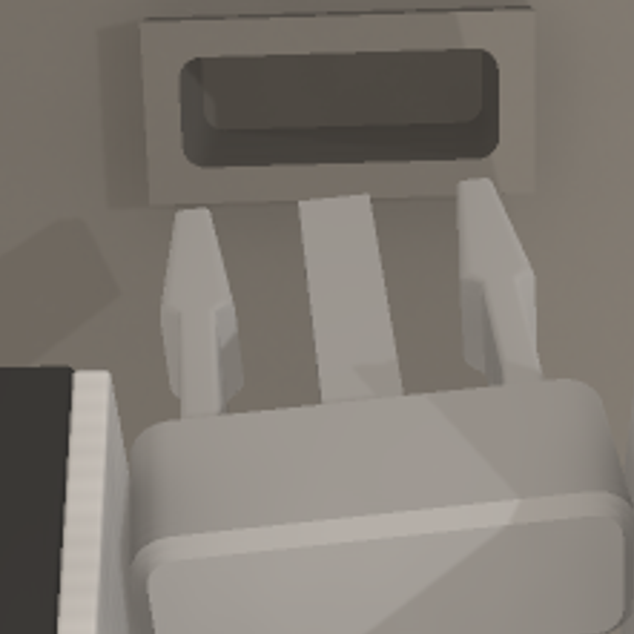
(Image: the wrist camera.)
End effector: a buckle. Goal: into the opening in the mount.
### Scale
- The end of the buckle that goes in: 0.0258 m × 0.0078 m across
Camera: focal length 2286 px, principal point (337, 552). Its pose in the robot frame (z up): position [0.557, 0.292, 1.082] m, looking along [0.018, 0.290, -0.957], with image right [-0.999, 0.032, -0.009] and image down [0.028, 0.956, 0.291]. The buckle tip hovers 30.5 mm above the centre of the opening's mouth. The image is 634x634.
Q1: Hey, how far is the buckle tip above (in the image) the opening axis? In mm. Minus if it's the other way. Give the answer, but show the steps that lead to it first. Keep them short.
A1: Tip at (337, 241), opening at (339, 108)
Gap along the axis ≈ 30.5 mm
Pushed straight in, it lands at (340, 184)
Its miss has a component of 76.3 px toward the bottom of the picture
Scale that way ≈ 11.73 px/mm
Offset = 76.3 / 11.73 = 6.5 mm
=> -6.5
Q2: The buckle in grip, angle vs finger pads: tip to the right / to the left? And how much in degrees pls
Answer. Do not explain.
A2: 4 deg left
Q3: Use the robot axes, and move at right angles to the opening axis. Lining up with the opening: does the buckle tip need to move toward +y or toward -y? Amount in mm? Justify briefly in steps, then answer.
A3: Move to the right ≈ -0.1 mm, along [-1.00, 0.03, 0.00]
Move toward the bottom of the picture ≈ -6.5 mm, along [0.03, 1.00, 0.00]
y: -0.1 × 0.03 + -6.5 × 1.0 = -6.5 mm
=> 6.5 mm -y
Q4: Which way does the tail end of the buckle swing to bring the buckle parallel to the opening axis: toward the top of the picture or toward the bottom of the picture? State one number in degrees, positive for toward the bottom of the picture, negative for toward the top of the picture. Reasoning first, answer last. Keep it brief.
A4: Tip at (337, 241)
30 mm back along its center line: (370, 474)
If it were straight, that would be at (333, 320)
The difference has a component of 160.8 px toward the bottom of the picture
At about 15.73 px/mm, that's 160.8 / 15.73 = 10.2 mm
Its tail end leans asin(10.2 / 30) = 20° that way, so its tip points toward the top of the picture
=> -20
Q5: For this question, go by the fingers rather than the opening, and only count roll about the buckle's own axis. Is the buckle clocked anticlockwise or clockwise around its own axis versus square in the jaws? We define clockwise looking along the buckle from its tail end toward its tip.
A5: Anticlockwise
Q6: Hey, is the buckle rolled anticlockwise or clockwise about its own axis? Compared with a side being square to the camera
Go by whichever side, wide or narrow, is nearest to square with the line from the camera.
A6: Clockwise
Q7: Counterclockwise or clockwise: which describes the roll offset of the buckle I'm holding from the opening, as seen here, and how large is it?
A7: Counterclockwise, 3°.
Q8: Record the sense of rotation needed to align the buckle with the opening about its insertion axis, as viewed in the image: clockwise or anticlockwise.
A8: clockwise
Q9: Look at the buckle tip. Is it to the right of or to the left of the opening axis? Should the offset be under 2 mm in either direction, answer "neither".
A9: neither
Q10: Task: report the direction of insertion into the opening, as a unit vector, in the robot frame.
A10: [0.00, 0.00, -1.00]
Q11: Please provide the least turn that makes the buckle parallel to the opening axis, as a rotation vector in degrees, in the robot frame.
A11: [20, 4, 0]
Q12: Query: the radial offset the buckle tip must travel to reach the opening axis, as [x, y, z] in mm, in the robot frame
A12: [-0.1, -6.5, 0.0]
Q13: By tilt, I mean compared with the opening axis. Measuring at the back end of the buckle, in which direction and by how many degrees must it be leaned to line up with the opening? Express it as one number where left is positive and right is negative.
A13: +5°
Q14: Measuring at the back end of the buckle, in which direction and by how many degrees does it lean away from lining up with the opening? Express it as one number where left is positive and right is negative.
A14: -5°
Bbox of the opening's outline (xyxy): [179, 49, 499, 167]
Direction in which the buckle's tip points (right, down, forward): [-0.07, -0.60, 0.80]
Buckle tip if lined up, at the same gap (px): (336, 152)
